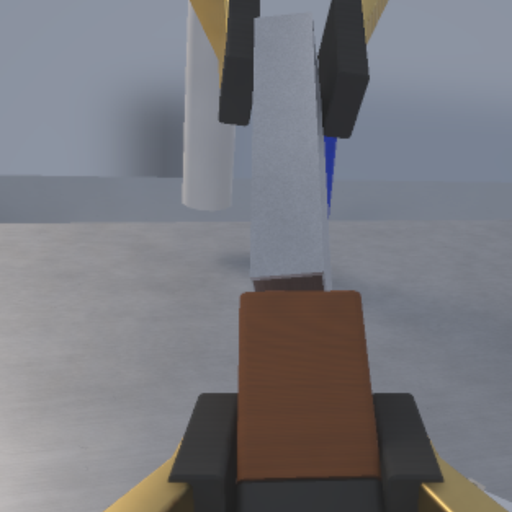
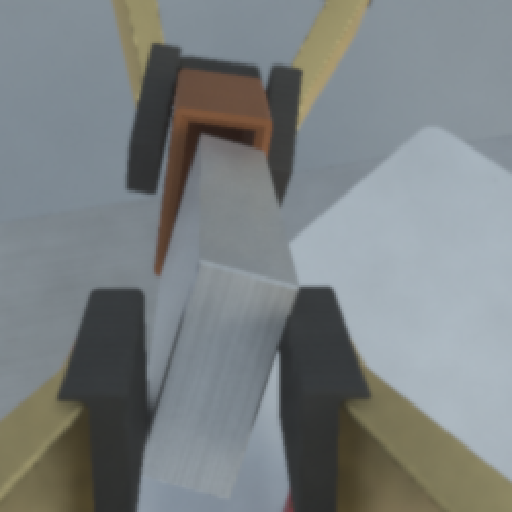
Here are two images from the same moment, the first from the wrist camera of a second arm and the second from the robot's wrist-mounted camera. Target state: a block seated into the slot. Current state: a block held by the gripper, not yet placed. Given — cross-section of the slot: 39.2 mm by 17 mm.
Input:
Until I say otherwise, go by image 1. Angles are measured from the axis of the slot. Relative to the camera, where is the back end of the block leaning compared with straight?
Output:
Toward the camera
